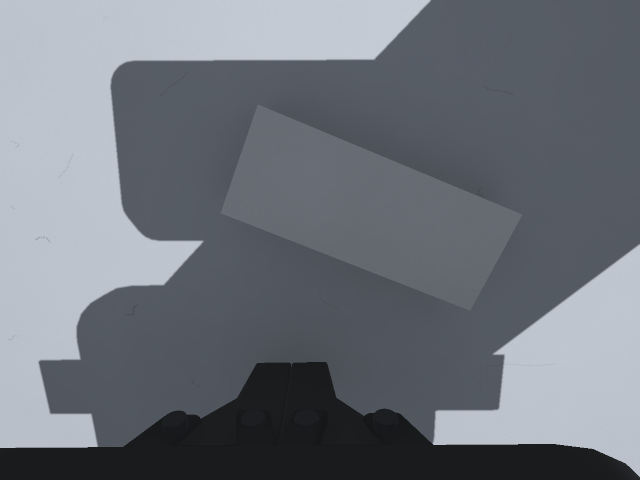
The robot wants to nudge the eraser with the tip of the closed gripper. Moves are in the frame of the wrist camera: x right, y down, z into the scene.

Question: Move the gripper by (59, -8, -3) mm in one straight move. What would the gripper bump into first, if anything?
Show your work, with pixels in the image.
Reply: Path of the gripper's tip: (292, 384) to (530, 358)
Height above the table: 7 mm to 7 mm
Nothing is in the way.
Answer: Nothing

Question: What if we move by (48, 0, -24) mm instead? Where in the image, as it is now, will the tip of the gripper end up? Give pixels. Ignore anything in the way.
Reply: (533, 430)

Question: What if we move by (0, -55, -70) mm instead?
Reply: (230, 9)

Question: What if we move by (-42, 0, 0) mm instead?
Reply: (127, 384)
